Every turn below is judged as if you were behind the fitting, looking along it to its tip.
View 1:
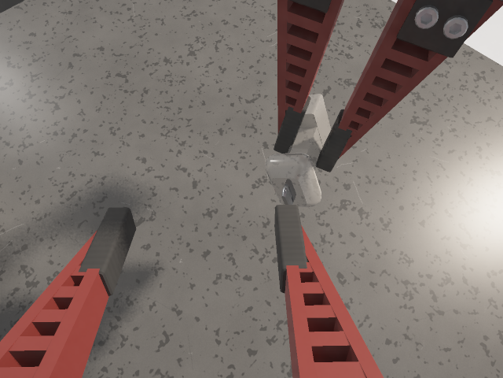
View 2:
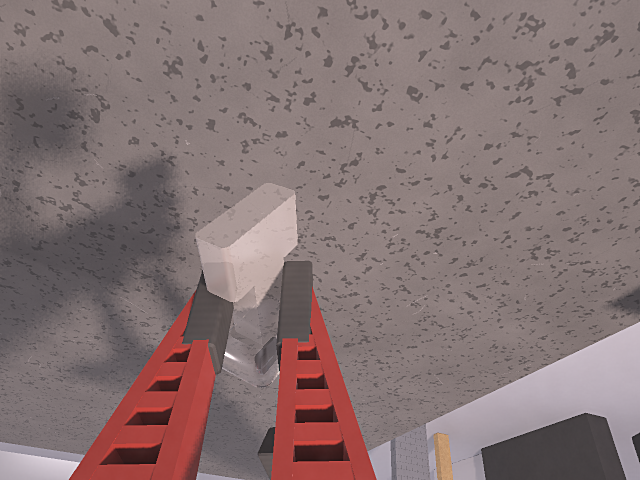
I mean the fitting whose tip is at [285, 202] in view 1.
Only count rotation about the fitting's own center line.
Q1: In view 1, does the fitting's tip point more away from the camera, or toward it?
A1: toward
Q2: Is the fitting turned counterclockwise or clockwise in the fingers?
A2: clockwise
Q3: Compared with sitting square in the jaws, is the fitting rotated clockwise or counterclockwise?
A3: clockwise
